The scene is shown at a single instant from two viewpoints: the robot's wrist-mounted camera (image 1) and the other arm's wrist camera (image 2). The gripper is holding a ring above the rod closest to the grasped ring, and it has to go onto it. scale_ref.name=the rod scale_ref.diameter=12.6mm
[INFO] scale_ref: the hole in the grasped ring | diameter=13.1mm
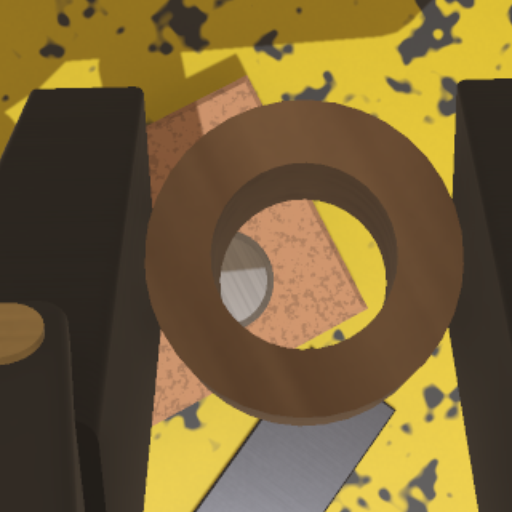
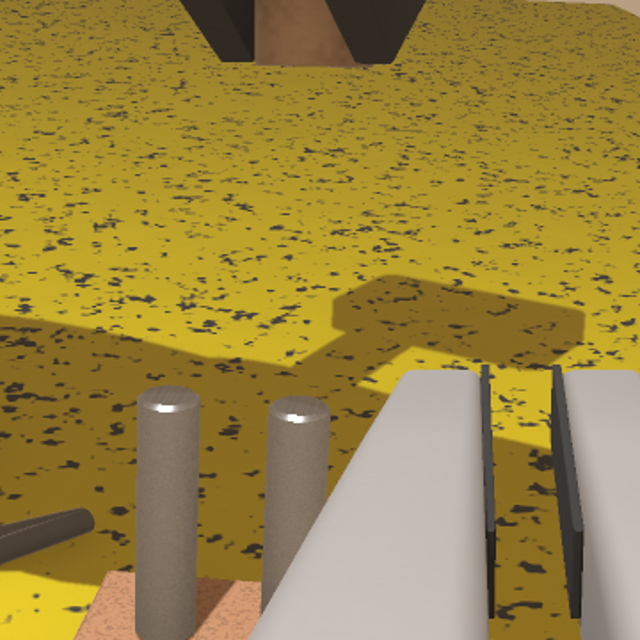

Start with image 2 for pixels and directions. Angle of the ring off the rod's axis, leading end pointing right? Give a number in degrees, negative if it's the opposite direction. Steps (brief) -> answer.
Leading end at (314, 66)
10 mm back along its center line: (314, 12)
If it were straight, that would be at (317, 12)
The difference has a component of 2.1 px left
At about 5.38 px/mm, that's 2.1 / 5.38 = 0.4 mm
Its rear end leans asin(0.4 / 10) = 2° that way, so its leading end points right
=> 2

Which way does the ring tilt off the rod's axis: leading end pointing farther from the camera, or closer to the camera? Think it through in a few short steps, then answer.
If it were straight, the ring would be seen about 80° from end-on
It's seen about 91° from end-on
Its rear end leans 91 - 80 = 11° farther from the camera, so its leading end points closer to the camera
=> Closer
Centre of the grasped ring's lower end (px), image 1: (303, 281)
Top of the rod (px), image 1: (224, 280)
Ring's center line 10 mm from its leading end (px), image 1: (303, 263)
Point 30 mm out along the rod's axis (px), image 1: (250, 280)
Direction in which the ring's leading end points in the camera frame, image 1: [0.00, 0.26, 0.97]
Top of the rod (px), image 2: (299, 405)
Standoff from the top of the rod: 68.9 mm
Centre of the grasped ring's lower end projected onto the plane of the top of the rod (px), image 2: (299, 405)
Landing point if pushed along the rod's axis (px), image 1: (223, 280)
